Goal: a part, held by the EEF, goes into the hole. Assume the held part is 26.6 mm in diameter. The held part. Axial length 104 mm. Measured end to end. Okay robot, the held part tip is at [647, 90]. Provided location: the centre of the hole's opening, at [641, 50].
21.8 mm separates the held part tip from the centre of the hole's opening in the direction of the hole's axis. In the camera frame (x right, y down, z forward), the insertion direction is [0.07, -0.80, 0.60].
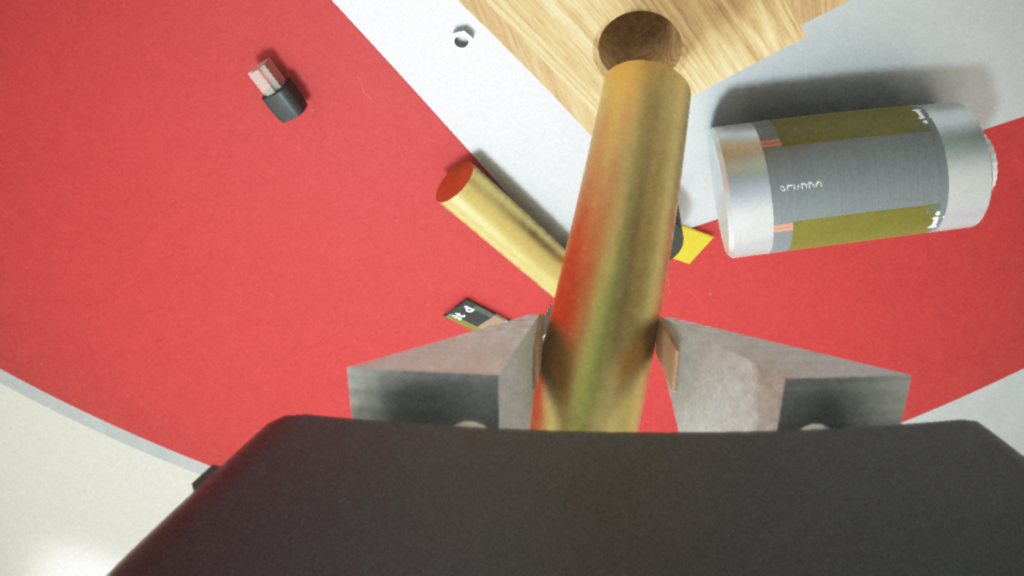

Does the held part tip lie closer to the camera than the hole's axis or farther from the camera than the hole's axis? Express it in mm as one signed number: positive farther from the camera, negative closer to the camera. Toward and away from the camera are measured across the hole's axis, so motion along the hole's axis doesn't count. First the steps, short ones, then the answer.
Tip at [647, 90], hole at [641, 50]
Gap along the axis ≈ 21.8 mm
Pushed straight in, it lands at [640, 54]
Its miss has a component of 3.6 px farther from the camera
Scale that way ≈ 2.6 px/mm
Offset = 3.6 / 2.6 = 1.4 mm
Answer: 1.4

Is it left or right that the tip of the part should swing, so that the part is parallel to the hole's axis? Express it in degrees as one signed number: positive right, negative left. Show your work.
Tip at [647, 90]
50 mm back along its center line: [620, 238]
If it were straight, that would be at [666, 207]
The difference has a component of 51.6 px left
At about 4.02 px/mm, that's 51.6 / 4.02 = 12.8 mm
Its rear end leans asin(12.8 / 50) = 15° that way, so its tip points right
Answer: -15

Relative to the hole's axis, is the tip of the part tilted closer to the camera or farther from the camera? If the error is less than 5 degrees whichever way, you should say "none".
closer

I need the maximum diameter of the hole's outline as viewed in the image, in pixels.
85

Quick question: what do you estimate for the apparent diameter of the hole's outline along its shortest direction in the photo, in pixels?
72

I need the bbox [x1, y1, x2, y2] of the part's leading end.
[603, 60, 690, 117]

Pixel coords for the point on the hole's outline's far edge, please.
[647, 85]

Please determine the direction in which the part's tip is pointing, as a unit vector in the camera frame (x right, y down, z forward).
[0.24, -0.92, 0.31]

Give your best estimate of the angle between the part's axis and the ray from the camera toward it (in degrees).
50
